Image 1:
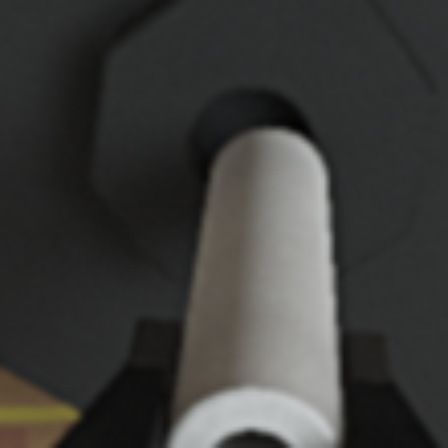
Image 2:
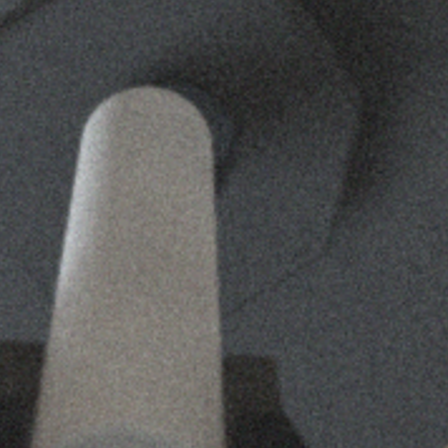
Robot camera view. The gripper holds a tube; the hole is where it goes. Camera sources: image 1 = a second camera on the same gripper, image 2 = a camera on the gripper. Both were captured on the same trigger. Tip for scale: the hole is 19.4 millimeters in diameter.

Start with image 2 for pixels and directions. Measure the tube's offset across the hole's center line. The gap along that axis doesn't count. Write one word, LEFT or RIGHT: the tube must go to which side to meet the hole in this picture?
RIGHT

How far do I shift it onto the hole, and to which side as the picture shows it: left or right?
3.1 mm to the right

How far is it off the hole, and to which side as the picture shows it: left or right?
3.1 mm to the left

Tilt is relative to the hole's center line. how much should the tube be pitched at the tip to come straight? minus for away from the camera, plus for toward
-2°

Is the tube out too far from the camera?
No

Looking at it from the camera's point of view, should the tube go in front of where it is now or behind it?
behind

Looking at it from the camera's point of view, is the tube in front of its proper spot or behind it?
front
